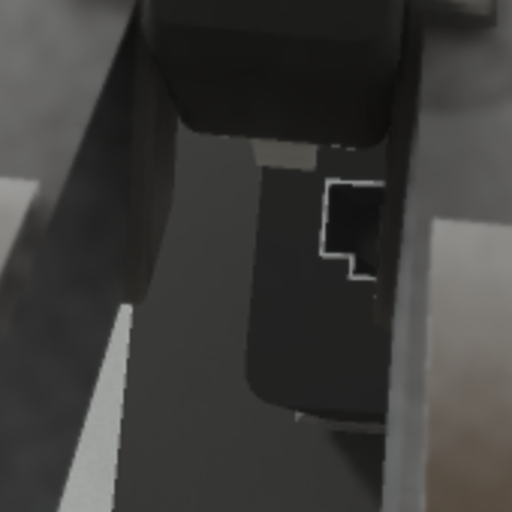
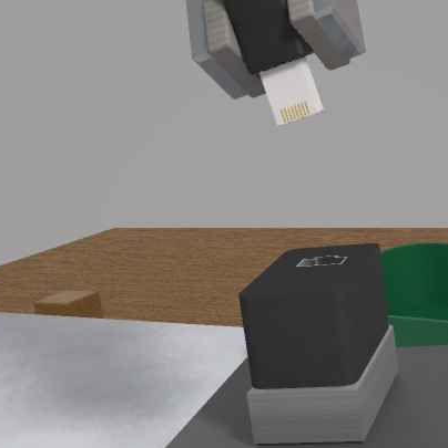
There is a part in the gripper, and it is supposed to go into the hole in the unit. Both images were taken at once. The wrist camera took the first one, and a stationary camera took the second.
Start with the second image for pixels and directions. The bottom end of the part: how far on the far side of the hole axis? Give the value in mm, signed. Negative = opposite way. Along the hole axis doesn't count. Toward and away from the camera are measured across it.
-3.9

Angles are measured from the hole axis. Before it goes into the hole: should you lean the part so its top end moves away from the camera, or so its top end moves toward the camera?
toward

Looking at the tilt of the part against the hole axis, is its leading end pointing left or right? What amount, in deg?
12 degrees right
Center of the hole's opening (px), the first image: (384,220)
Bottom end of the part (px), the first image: (292,105)
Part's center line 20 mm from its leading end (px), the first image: (286,59)
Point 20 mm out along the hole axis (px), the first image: (343,189)
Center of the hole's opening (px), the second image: (321,261)
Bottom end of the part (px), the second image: (301,118)
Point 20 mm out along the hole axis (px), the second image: (312,191)
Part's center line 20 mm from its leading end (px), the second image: (276,45)
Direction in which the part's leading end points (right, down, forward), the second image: [0.33, 0.93, 0.18]
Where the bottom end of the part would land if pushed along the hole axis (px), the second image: (319,265)
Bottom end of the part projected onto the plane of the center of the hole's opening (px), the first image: (383,183)

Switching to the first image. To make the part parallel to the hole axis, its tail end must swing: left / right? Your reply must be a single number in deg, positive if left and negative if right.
12

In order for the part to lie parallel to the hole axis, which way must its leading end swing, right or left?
Right

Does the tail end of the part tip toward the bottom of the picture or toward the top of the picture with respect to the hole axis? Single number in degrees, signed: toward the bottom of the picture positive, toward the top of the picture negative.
1

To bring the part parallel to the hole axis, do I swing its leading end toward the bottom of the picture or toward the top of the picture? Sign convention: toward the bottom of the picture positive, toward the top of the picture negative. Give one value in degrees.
1
